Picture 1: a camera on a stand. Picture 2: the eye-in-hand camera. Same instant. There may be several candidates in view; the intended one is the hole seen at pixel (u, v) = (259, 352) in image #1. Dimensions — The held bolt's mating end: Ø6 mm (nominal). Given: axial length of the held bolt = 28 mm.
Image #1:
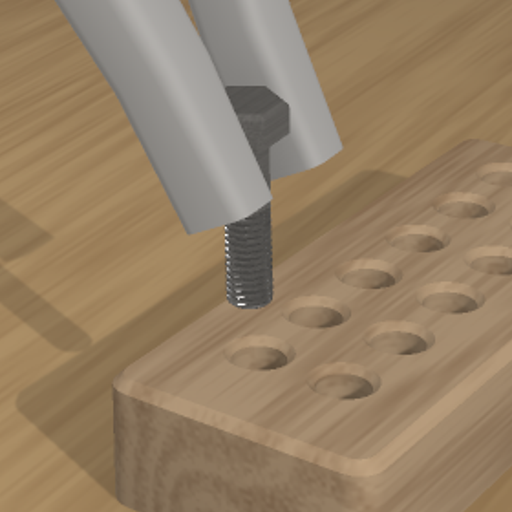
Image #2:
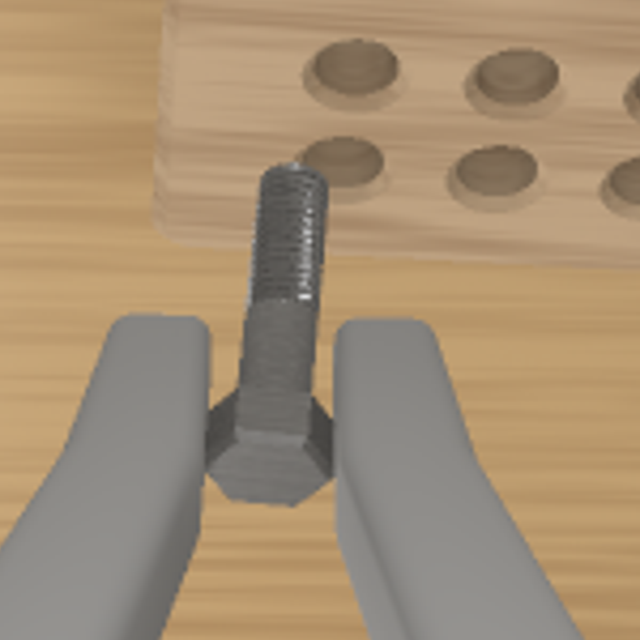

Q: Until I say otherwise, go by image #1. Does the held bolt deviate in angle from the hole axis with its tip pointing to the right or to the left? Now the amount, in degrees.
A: right, 1°

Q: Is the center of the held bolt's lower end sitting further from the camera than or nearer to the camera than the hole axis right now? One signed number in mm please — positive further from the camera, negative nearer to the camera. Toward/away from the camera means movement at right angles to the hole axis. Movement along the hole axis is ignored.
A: -5.3

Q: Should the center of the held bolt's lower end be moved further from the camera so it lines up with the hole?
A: yes

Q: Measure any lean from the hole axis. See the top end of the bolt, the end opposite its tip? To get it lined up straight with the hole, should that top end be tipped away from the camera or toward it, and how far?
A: Away from the camera, 3 degrees.

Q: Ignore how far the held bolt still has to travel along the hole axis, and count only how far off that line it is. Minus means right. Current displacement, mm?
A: 1.2 mm

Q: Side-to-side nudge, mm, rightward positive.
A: 1.2 mm

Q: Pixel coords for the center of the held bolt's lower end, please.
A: (249, 298)

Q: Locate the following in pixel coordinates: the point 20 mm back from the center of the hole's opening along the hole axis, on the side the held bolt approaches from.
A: (259, 213)

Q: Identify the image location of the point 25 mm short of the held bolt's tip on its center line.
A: (244, 120)

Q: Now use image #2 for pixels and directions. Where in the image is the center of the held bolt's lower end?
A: (294, 184)

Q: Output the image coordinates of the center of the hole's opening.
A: (356, 76)

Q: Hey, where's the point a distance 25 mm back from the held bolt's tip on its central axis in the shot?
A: (269, 443)

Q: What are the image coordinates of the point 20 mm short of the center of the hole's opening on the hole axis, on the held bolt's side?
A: (358, 264)

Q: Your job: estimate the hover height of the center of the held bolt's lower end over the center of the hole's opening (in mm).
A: 10.6 mm

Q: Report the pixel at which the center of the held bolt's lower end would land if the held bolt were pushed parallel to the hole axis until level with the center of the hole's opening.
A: (296, 87)

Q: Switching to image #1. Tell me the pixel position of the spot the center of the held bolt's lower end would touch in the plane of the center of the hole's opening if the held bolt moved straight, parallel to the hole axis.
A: (249, 372)

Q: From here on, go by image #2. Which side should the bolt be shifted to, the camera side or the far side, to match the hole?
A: The camera side, 1.4 mm.

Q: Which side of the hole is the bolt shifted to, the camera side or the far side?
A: The far side, 1.4 mm.
